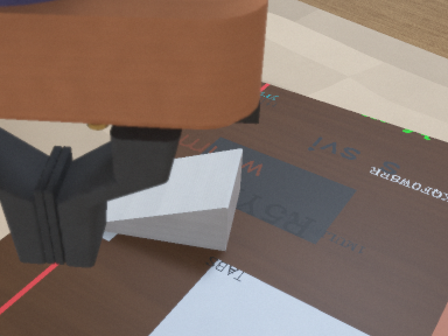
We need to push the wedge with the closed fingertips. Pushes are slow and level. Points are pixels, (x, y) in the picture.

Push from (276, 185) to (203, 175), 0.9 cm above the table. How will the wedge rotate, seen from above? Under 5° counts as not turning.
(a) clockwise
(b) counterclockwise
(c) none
b
